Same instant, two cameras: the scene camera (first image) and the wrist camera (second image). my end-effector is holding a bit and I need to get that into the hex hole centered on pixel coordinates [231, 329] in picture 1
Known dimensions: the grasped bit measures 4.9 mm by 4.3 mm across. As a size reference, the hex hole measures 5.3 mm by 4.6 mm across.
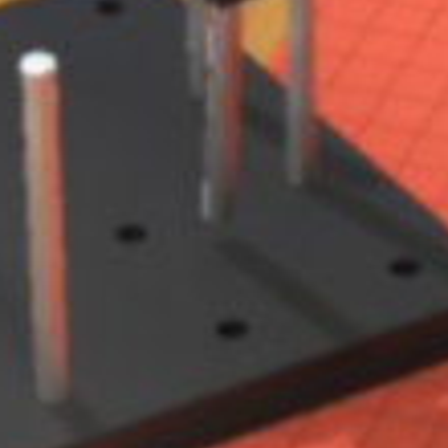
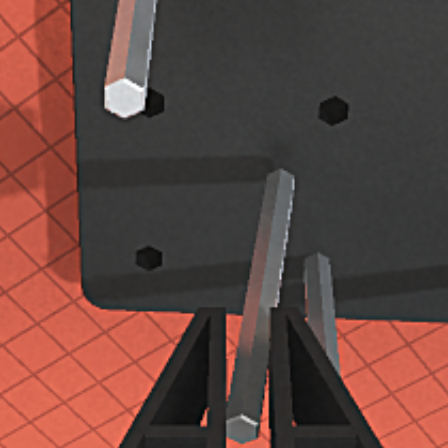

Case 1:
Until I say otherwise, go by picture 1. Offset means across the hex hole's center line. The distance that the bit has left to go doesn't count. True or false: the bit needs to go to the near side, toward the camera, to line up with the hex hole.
True
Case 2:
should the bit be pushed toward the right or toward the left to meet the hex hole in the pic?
toward the right
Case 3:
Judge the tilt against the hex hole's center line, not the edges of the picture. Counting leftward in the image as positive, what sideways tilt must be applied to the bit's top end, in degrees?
2°
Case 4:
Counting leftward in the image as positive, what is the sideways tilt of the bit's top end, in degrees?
-2°
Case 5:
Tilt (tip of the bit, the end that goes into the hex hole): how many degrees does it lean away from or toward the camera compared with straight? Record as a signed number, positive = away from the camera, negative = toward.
6°
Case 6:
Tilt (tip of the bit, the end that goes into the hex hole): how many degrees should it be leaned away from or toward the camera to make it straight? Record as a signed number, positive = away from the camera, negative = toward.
-6°
